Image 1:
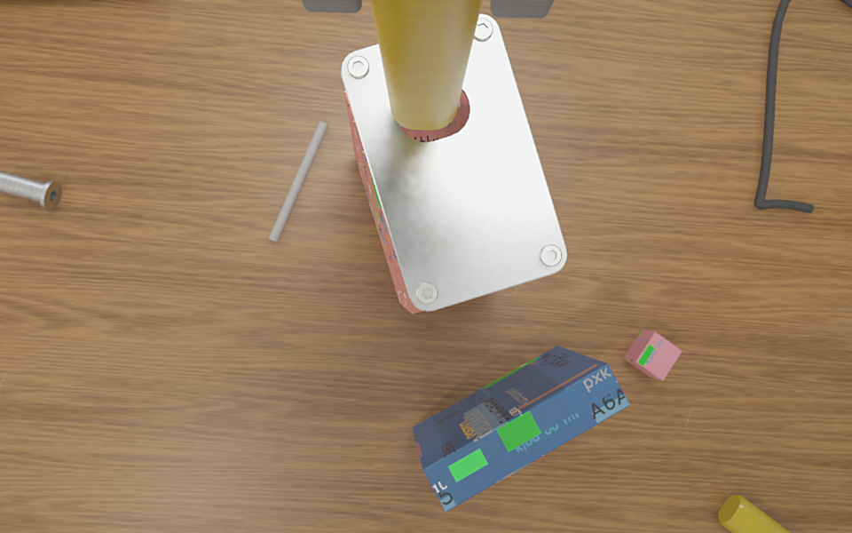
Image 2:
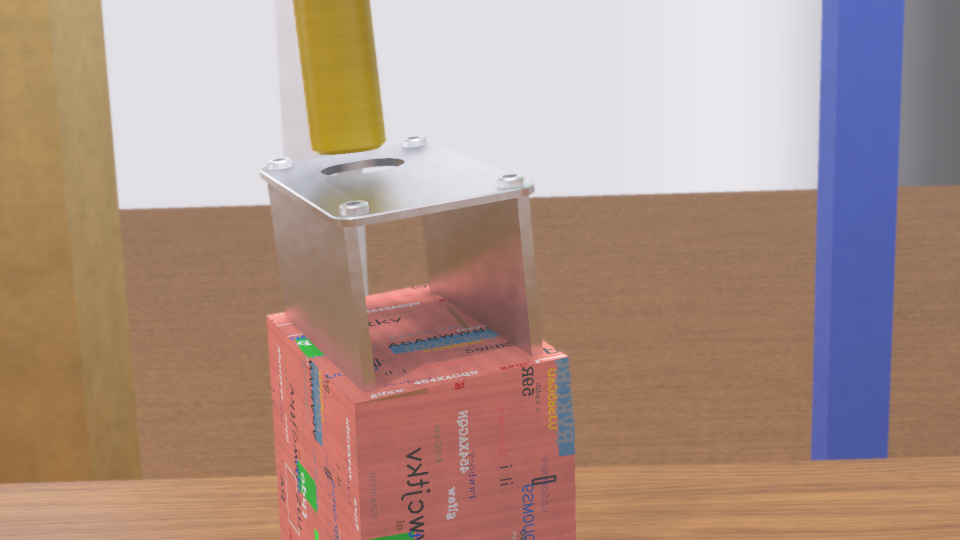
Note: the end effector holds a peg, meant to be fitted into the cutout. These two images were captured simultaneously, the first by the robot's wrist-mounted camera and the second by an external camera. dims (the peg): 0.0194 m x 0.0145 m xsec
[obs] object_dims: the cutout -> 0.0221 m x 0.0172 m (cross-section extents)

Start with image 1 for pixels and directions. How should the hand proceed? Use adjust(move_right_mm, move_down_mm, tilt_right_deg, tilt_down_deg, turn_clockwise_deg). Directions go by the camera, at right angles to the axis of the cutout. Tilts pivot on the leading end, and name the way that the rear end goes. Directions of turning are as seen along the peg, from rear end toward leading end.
adjust(3.0, 0.3, 0, 0, -18)
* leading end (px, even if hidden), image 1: (423, 105)
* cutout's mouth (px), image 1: (433, 111)
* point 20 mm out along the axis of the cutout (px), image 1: (435, 92)
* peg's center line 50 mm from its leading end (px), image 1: (425, 44)
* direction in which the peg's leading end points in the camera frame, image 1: [-0.01, 0.00, 1.00]
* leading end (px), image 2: (349, 149)
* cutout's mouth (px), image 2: (362, 166)
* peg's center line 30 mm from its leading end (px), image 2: (335, 32)
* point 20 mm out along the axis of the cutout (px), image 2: (353, 90)
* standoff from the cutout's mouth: 5 mm
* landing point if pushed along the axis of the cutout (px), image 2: (351, 167)
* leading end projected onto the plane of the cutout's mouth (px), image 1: (423, 109)
